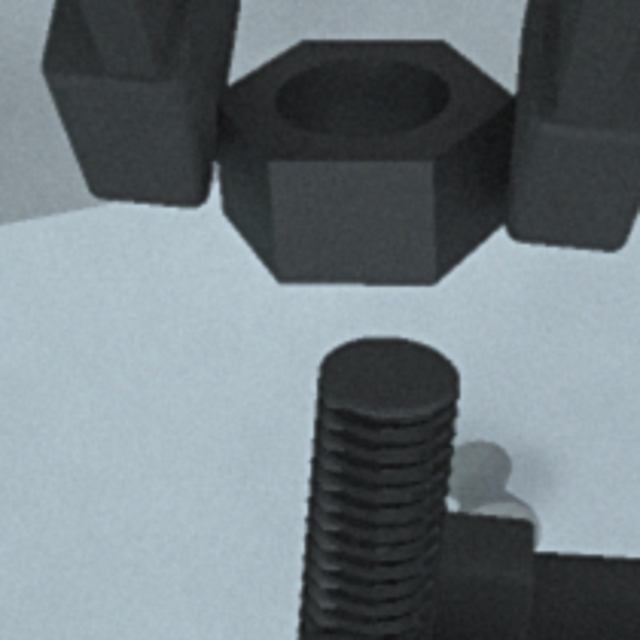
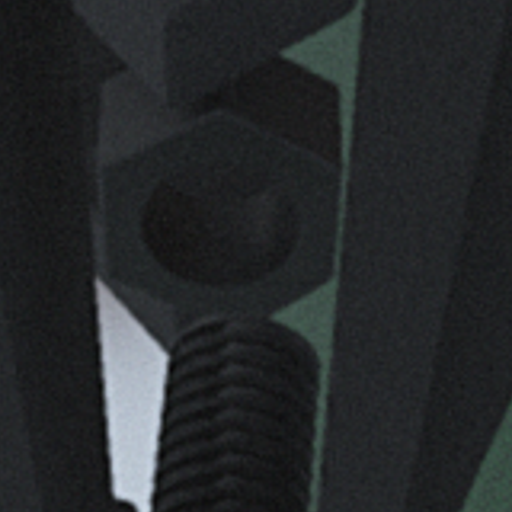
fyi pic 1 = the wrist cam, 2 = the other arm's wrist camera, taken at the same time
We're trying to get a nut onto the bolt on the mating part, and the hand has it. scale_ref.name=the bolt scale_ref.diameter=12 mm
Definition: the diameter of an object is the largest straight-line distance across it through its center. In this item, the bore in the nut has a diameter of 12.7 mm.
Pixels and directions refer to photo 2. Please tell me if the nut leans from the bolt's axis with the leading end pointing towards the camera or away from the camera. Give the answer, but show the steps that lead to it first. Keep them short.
Leading end at (220, 227)
10 mm back along its center line: (220, 143)
If it were straight, that would be at (230, 132)
The difference has a component of 10.5 px away from the camera
At about 9.07 px/mm, that's 10.5 / 9.07 = 1.2 mm
Its back end leans asin(1.2 / 10) = 7° that way, so its leading end points towards the camera
So: towards

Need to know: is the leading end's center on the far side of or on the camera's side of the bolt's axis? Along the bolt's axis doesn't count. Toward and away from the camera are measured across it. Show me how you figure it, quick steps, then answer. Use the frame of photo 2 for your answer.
Photo 2: leading end at (220, 227), bolt at (244, 361)
Photo 1: leading end at (368, 217), bolt at (390, 370)
Let g be the gap along the axis, d the offset away from photo 2's camera, and s the offset to the right in photo 2
s ≈ -2.9 mm
In photo 2 it looks 10.2 mm out along the axis: 0.79 g - 0.62 d - 0.01 s = 10.2
In photo 1 it looks -2.7 mm across the axis (right is positive): -1.0 d - 0.05 s = -2.7
Solving: g = 15.1 mm, d = 2.8 mm
So: far side

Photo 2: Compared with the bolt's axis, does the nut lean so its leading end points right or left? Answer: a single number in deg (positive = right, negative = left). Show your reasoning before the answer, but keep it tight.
Leading end at (220, 227)
10 mm back along its center line: (220, 143)
If it were straight, that would be at (230, 132)
The difference has a component of 9.1 px left
At about 12.03 px/mm, that's 9.1 / 12.03 = 0.8 mm
Its back end leans asin(0.8 / 10) = 5° that way, so its leading end points right
So: 5
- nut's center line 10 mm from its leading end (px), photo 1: (362, 98)
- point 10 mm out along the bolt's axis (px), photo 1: (400, 262)
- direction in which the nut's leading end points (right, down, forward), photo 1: [0.02, 0.88, 0.48]
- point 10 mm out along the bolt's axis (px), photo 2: (254, 257)
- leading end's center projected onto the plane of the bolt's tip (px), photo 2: (203, 380)
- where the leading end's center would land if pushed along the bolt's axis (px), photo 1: (353, 388)

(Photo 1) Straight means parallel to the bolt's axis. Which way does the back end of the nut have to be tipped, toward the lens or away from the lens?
Away from the lens
